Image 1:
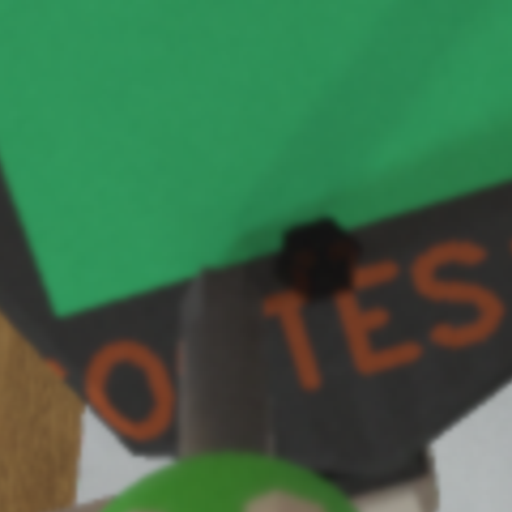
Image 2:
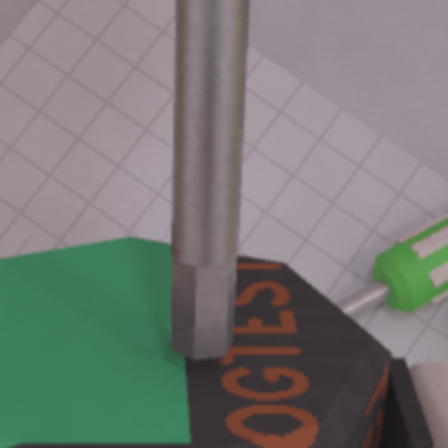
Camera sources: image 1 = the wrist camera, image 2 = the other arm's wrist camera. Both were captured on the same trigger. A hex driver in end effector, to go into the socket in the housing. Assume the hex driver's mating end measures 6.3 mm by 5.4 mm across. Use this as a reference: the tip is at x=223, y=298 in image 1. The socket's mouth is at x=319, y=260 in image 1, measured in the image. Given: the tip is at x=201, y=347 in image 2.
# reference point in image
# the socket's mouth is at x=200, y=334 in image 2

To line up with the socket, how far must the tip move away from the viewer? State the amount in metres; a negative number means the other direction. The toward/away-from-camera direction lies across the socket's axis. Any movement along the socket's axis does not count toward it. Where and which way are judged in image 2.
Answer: 0.0077
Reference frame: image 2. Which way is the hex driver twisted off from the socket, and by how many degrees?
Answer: Clockwise, 16°
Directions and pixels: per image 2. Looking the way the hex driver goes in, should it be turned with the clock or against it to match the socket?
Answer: Against it
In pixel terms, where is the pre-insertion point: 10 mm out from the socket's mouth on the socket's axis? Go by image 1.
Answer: x=324, y=308
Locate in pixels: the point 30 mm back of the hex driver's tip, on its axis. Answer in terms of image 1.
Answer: x=227, y=460
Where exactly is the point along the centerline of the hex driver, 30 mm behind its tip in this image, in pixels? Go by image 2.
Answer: x=211, y=35
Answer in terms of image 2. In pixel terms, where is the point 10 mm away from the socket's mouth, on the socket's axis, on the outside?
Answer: x=203, y=244
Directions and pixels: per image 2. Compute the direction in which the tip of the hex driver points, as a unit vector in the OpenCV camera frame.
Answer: [0.00, 0.85, 0.53]
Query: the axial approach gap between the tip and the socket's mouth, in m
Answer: 0.0026 m
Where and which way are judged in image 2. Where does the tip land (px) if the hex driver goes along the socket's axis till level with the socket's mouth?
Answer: x=201, y=371
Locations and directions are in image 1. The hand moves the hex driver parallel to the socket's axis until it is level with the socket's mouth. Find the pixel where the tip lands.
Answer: x=222, y=286
